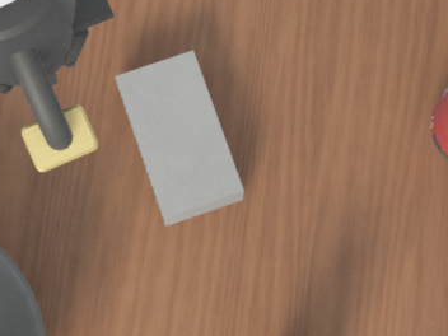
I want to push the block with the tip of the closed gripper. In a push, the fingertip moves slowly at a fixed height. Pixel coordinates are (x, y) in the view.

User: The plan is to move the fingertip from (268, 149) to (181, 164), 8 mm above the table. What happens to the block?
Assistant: It slides, and turns clockwise by about 40° (seen from above).
